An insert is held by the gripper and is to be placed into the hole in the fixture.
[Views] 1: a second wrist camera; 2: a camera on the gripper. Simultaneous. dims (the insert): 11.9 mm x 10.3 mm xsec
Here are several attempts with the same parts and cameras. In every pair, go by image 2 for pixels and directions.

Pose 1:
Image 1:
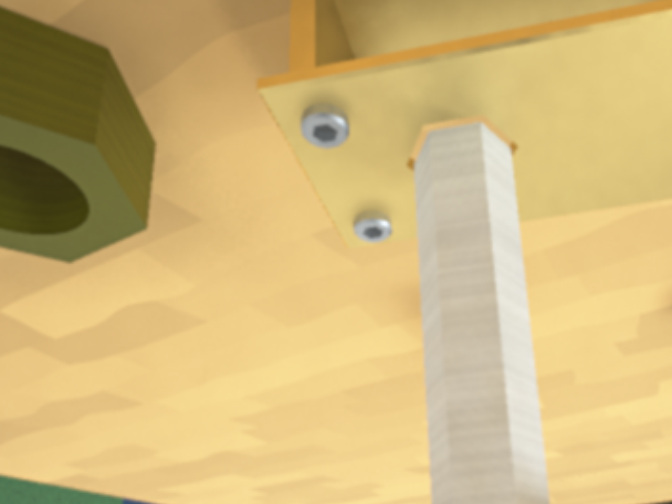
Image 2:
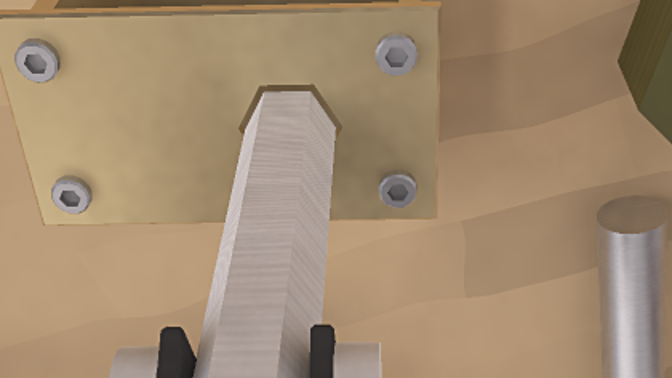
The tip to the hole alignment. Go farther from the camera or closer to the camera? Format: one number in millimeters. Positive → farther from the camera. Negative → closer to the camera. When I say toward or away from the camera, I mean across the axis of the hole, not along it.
0.0
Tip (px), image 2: (290, 128)
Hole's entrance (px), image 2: (290, 127)
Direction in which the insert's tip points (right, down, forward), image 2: [-0.01, -0.65, 0.76]
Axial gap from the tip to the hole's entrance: 0.2 mm

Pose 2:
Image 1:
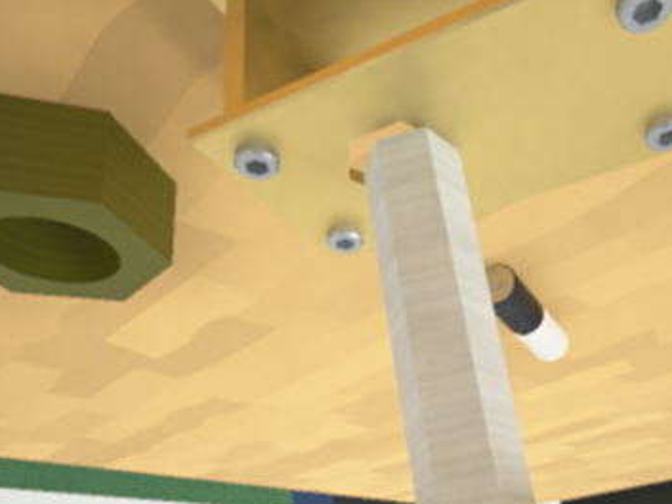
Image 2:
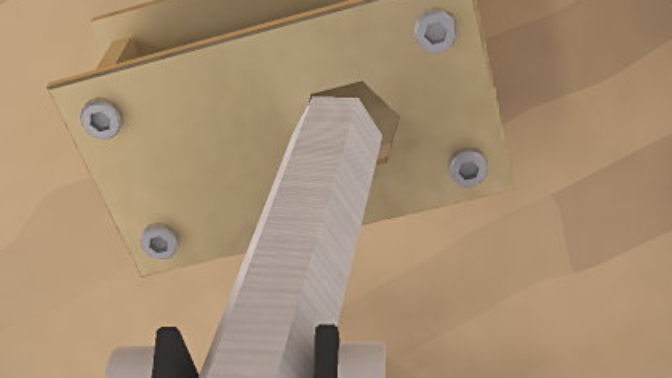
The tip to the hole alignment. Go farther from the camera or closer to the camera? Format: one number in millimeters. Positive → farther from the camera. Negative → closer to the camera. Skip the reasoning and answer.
-0.5
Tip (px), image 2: (337, 134)
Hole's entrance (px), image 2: (349, 129)
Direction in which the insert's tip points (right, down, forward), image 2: [0.11, -0.64, 0.76]
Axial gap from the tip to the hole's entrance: 0.7 mm

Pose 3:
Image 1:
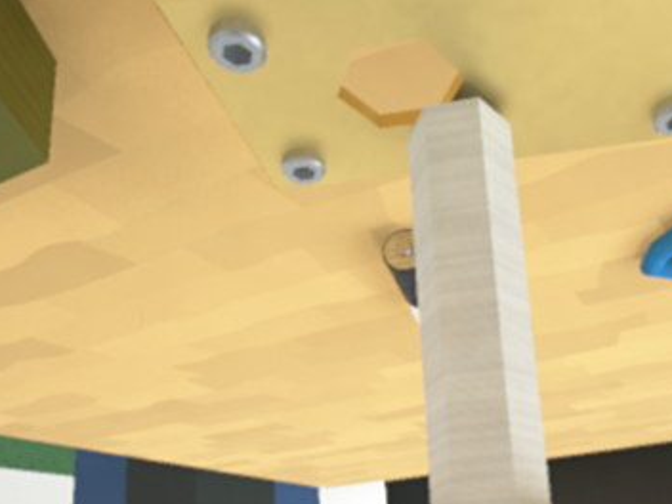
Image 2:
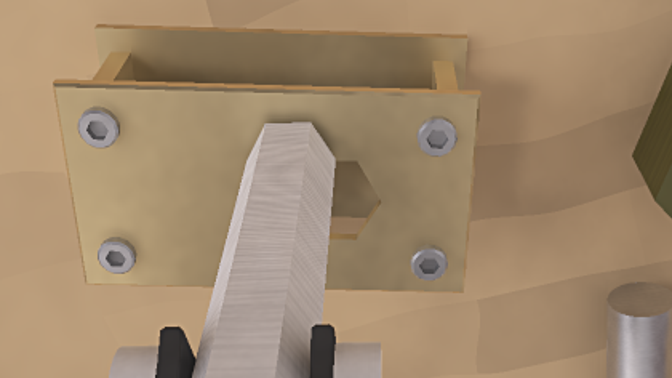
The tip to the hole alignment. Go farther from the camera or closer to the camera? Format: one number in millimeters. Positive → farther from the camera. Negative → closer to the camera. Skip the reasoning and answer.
5.9
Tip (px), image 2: (291, 159)
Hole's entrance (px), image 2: (331, 200)
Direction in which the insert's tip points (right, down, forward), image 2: [-0.01, -0.58, 0.81]
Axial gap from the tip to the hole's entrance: 1.5 mm

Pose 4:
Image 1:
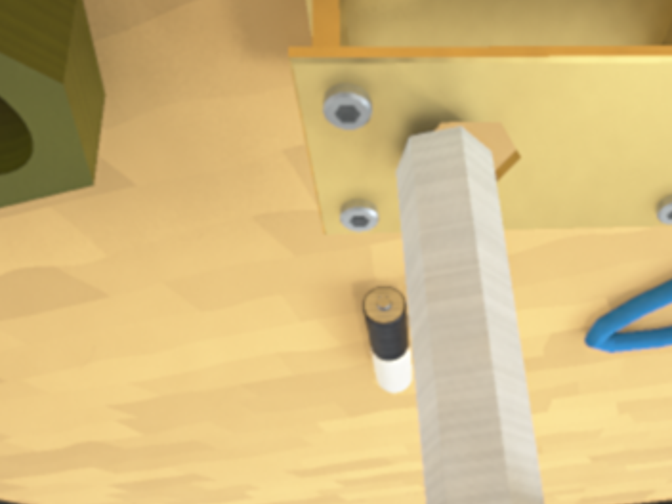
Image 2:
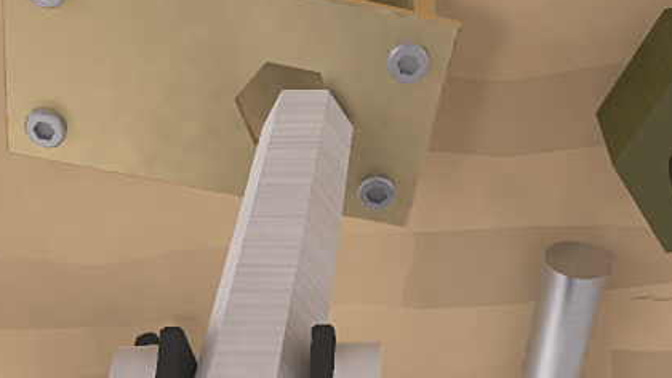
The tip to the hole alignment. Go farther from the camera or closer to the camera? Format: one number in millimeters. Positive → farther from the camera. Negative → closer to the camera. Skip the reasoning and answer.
-1.2
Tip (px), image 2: (307, 126)
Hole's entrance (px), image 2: (286, 109)
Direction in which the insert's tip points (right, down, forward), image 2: [0.04, -0.66, 0.75]
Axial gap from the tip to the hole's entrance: 1.4 mm

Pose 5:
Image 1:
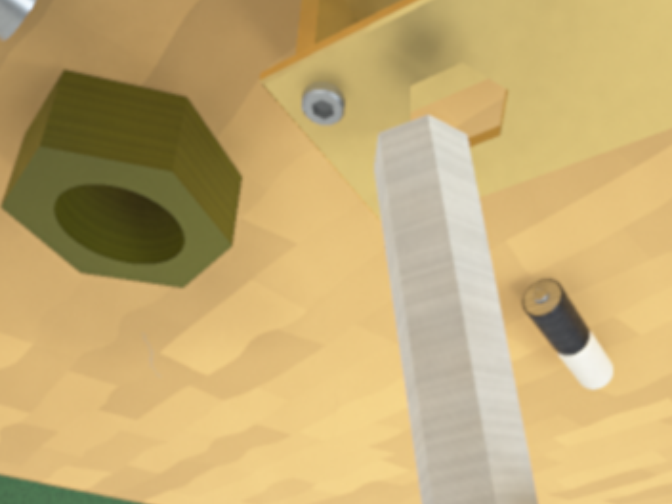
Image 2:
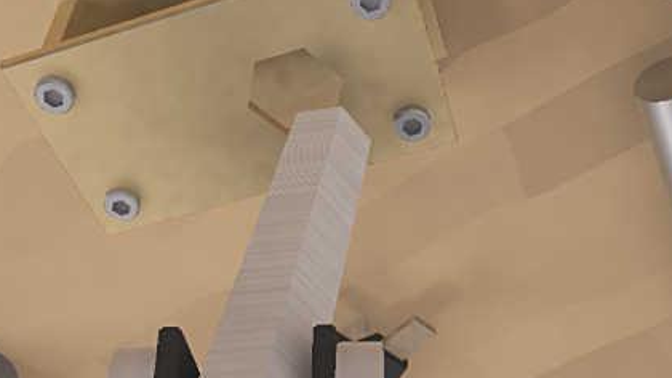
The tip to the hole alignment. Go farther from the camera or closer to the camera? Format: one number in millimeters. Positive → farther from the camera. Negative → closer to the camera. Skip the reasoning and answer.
-2.3
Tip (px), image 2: (327, 145)
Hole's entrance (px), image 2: (294, 93)
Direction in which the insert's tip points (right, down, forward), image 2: [0.08, -0.61, 0.79]
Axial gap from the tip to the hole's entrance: 8.7 mm
